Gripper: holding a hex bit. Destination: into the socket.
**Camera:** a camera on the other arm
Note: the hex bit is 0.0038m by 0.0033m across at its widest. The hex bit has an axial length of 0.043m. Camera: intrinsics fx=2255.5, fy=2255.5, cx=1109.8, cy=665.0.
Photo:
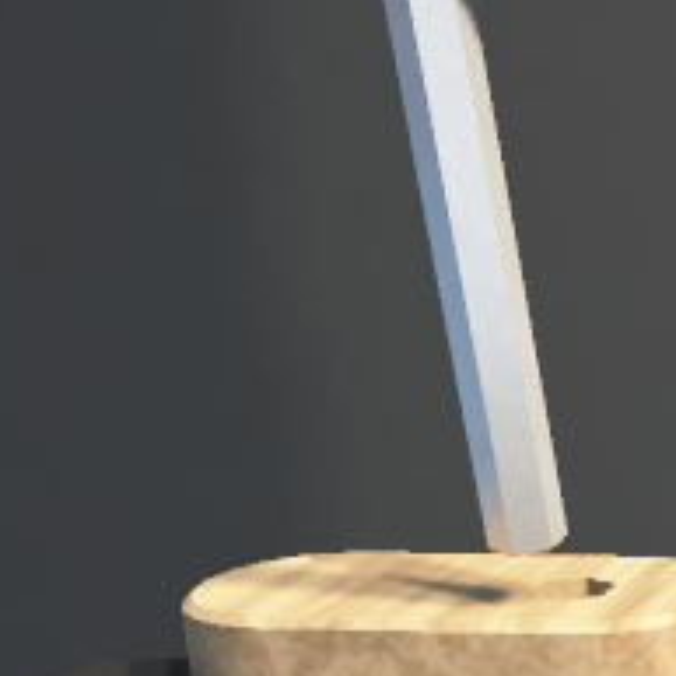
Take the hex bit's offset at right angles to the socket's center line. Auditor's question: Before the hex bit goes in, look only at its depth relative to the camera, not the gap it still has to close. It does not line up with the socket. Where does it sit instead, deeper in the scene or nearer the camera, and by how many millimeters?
Nearer the camera, 2 mm
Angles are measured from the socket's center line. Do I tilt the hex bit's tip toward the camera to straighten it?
Yes.
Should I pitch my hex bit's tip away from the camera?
No.
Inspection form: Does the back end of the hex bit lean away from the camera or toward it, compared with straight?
The back end leans 3° toward the camera.
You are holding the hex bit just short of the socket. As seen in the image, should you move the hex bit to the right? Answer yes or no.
Yes
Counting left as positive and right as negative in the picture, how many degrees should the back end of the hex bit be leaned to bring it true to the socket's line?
-5°
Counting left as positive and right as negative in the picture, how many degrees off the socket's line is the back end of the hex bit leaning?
5°
